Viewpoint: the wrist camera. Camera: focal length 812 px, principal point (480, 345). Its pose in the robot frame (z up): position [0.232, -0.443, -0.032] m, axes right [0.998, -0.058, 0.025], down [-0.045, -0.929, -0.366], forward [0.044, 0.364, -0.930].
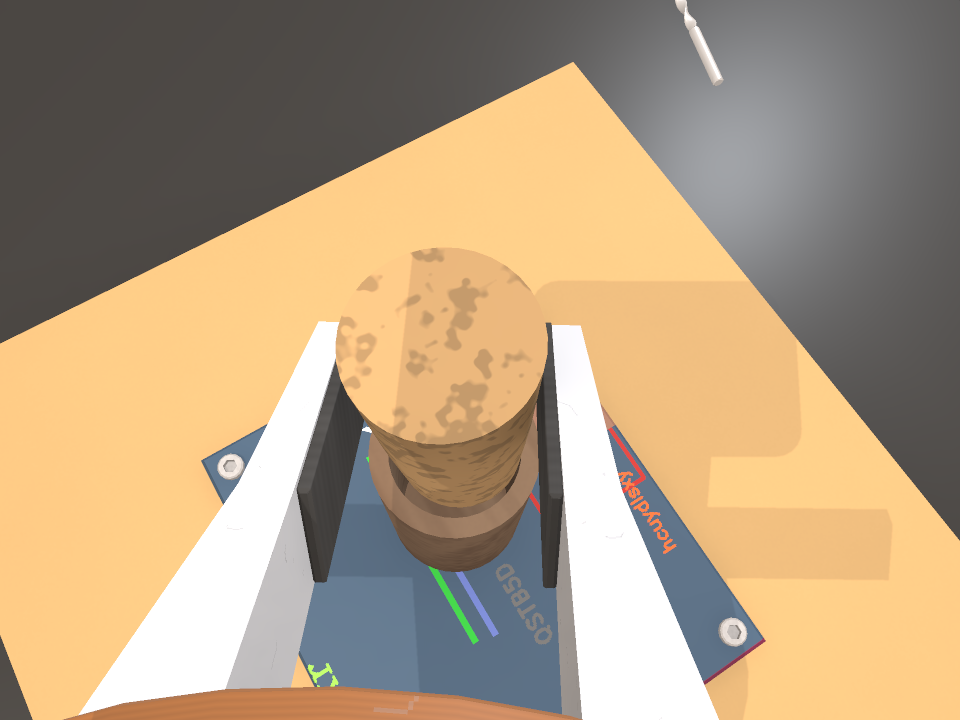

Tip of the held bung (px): (460, 446)
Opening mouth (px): (454, 450)
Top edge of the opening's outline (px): (455, 387)
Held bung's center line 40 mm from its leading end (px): (444, 356)
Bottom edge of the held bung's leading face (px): (459, 507)
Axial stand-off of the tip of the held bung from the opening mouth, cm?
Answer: Unclear when looking along the axis: about 0.00 to 1.10 cm. A look from the side would settle it.
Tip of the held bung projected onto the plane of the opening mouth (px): (459, 457)
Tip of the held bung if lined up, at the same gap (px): (454, 439)
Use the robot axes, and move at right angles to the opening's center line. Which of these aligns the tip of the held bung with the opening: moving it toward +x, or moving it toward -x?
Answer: -x
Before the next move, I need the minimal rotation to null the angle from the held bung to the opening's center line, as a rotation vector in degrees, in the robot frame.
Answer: [1, 3, 0]
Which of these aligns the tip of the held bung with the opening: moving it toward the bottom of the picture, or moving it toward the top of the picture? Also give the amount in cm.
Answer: Up, 0.12 cm
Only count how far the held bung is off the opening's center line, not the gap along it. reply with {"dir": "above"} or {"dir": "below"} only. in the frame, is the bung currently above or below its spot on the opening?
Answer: {"dir": "below"}
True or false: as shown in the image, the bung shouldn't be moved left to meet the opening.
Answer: False
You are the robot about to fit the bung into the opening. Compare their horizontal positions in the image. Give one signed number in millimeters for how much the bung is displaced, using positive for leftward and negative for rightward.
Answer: -0.9 mm
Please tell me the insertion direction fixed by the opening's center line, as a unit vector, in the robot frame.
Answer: [0.00, 0.00, -1.00]
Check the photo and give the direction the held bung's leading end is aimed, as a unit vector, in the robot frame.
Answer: [0.05, -0.01, -1.00]
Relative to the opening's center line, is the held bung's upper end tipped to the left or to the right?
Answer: Left
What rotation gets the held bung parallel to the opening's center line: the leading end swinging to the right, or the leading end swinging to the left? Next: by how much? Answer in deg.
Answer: Left, 3 degrees
